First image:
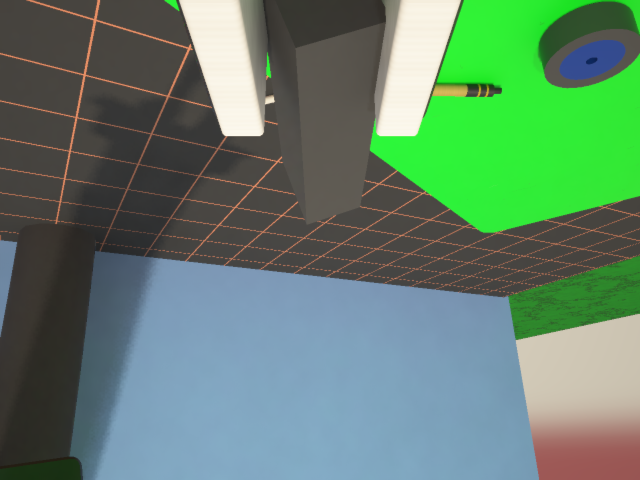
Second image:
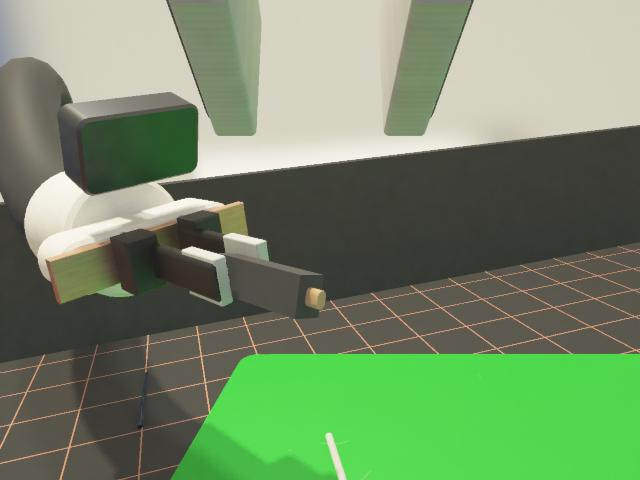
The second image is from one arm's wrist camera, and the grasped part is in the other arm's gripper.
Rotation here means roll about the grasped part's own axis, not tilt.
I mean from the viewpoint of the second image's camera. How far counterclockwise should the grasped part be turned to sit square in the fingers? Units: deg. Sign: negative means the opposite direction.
+20

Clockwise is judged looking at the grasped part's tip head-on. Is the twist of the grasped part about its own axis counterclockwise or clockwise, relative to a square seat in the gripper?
Clockwise
